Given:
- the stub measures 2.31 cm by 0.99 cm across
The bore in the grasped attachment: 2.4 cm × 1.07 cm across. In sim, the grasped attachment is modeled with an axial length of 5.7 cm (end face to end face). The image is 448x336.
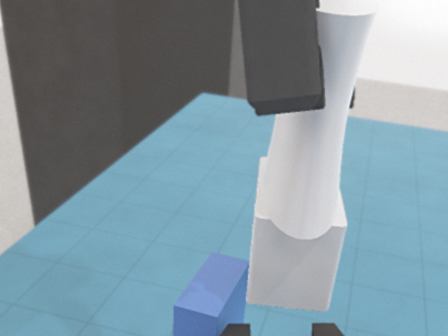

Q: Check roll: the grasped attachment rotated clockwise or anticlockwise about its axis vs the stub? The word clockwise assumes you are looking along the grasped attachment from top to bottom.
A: Anticlockwise
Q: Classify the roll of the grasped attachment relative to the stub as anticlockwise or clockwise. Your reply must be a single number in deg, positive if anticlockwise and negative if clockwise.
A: 14.2
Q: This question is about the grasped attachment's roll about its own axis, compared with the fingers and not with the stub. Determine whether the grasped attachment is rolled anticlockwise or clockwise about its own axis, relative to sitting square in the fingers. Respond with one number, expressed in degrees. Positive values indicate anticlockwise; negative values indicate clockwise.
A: 16.3
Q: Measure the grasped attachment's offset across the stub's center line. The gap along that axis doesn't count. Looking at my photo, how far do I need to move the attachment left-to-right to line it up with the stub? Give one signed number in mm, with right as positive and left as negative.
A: -16 mm
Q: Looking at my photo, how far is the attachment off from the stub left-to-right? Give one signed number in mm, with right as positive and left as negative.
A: +16 mm
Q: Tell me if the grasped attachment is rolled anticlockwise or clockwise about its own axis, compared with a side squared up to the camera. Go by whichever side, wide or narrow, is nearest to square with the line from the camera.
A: Anticlockwise
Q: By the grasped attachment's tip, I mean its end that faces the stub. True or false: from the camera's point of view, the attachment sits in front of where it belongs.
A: False
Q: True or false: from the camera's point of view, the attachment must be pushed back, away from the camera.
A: False
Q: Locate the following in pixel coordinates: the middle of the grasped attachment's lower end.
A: [286, 268]
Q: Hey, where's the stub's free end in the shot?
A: [214, 281]
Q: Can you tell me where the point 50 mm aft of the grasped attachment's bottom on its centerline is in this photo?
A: [321, 41]
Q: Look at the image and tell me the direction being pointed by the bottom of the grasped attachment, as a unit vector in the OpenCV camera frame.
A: [-0.08, 0.83, 0.55]
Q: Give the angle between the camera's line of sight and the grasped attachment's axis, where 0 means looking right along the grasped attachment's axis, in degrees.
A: 56.7°
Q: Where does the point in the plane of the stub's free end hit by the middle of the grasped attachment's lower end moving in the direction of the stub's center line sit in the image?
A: [285, 273]
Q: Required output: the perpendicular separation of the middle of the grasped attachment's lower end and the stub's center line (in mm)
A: 17 mm
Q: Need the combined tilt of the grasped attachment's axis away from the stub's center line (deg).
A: 0.0°
